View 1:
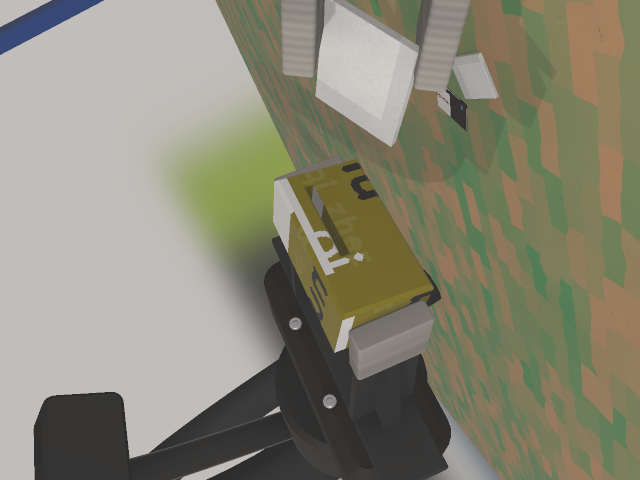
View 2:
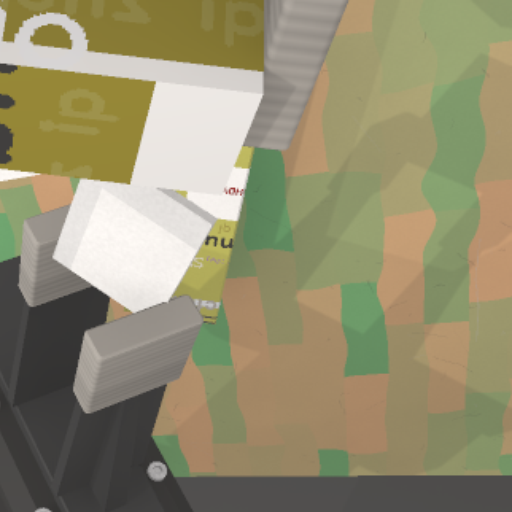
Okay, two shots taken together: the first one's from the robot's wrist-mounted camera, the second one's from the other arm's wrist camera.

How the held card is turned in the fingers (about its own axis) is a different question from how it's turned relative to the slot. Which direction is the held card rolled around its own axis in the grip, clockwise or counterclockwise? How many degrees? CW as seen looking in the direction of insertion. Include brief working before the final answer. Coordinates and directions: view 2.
Across its leading end, its midline runs from [95, 143] to [215, 221]
Square in the fingers, that would run from [122, 128] to [188, 238]
So it's rolled about 31° clockwise
Answer: 31° clockwise

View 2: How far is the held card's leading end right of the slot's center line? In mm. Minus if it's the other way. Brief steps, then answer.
Leading end at [154, 182], slot at [96, 135]
Gap along the axis ≈ 22.5 mm
Pushed straight in, it lands at [182, 86]
Its miss has a component of 72.2 px right
Scale that way ≈ 7.08 px/mm
Offset = 72.2 / 7.08 = 10.2 mm
Answer: 10.2

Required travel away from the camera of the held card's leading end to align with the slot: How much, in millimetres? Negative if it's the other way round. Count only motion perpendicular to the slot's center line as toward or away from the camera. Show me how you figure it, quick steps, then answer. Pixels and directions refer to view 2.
View 2: leading end at [154, 182], slot at [96, 135]
View 1: leading end at [354, 119], slot at [326, 217]
Let g be the gap along the axis, d the offset away from view 2's camera, and s the offset to the right in view 2
s ≈ 10.2 mm
In view 2 it looks 5.9 mm out along the axis: 0.65 g - 0.76 d + 0.04 s = 5.9
In view 1 it looks 25.8 mm out along the axis: 0.6 g + 0.49 d + 0.63 s = 25.8
Solving: g = 22.5 mm, d = 12.0 mm
Answer: -12.0

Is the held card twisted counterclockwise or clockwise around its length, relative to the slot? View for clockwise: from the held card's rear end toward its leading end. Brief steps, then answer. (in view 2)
Across its leading end, its midline runs from [95, 143] to [215, 221]
Matched to the slot, that would run from [83, 167] to [223, 196]
So it's rolled about 29° counterclockwise
Answer: Counterclockwise

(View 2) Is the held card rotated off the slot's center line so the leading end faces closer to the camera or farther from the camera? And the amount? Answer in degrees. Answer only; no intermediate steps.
5° farther

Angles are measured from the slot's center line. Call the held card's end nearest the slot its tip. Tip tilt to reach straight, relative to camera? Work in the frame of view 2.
5° toward the camera.
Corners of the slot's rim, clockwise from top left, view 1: [305, 185], [313, 183], [350, 252], [341, 255]
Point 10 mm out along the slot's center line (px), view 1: [330, 194]
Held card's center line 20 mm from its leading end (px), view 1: [365, 63]
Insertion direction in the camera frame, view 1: [-0.08, 0.56, 0.82]
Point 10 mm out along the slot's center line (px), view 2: [88, 179]
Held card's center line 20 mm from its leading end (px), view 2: [121, 252]
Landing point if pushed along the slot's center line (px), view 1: [344, 176]
